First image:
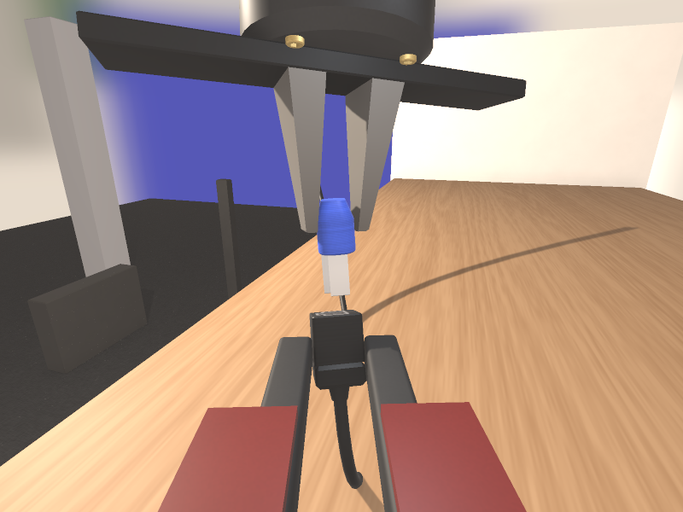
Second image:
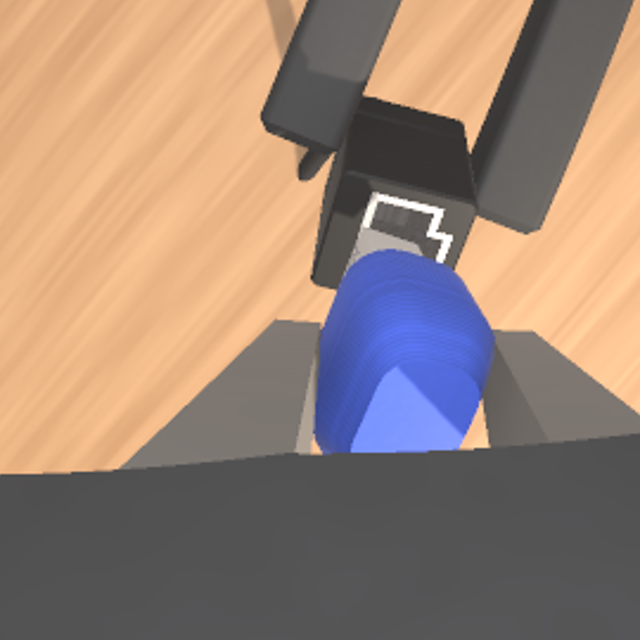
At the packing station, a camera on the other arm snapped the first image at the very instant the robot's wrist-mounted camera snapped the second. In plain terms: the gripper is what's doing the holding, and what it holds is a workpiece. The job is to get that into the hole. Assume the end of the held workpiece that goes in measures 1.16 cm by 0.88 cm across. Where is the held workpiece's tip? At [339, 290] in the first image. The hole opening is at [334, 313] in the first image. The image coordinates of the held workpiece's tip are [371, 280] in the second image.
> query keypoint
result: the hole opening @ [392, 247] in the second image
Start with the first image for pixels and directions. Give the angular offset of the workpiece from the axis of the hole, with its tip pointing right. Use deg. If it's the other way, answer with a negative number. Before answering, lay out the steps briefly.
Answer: Tip at [339, 290]
30 mm back along its center line: [333, 206]
If it were straight, that would be at [334, 207]
The difference has a component of 1.1 px left
At about 2.86 px/mm, that's 1.1 / 2.86 = 0.4 mm
Its tail end leans asin(0.4 / 30) = 1° that way, so its tip points right
Final answer: +1
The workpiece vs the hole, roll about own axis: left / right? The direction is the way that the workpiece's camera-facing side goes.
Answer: Left
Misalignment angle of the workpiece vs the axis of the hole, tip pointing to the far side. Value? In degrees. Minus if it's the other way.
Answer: +18
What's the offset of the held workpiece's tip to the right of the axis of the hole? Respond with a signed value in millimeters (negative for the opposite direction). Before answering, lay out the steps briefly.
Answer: Tip at [339, 290], hole at [334, 313]
Gap along the axis ≈ 7.9 mm
Pushed straight in, it lands at [341, 312]
Its miss has a component of 6.9 px right
Scale that way ≈ 2.81 px/mm
Offset = 6.9 / 2.81 = 2.5 mm
Final answer: +2.5
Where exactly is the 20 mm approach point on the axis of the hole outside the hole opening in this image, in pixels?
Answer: [330, 257]
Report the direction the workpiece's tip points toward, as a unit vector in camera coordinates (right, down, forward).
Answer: [0.07, 0.97, 0.25]
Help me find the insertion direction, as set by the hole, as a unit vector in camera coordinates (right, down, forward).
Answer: [0.06, 1.00, -0.06]
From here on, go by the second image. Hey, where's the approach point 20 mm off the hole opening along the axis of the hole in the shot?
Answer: [391, 357]
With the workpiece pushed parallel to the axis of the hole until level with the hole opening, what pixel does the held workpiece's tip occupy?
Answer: [373, 241]
